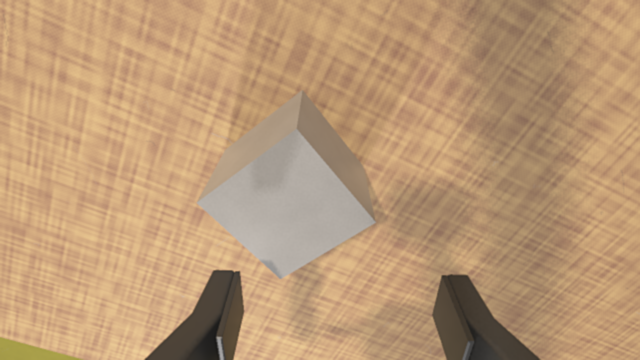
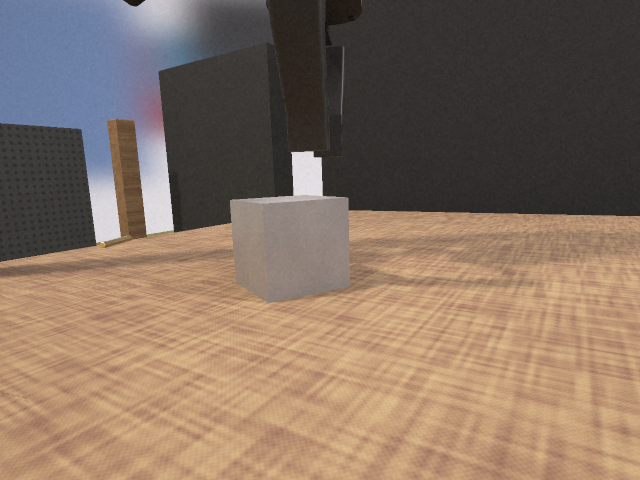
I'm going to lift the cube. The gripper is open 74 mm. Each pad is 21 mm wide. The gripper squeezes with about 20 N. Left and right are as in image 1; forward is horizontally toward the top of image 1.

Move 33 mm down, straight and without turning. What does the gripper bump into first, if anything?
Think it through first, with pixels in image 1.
Path of the gripper's tip: [339, 293] to [336, 239]
Height above the table: 80 mm to 47 mm
After 27 mm, a finger hits the cube at [253, 254].
Answer: The cube

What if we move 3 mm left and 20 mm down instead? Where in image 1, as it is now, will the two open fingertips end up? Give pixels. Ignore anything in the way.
[244, 256] and [416, 260]
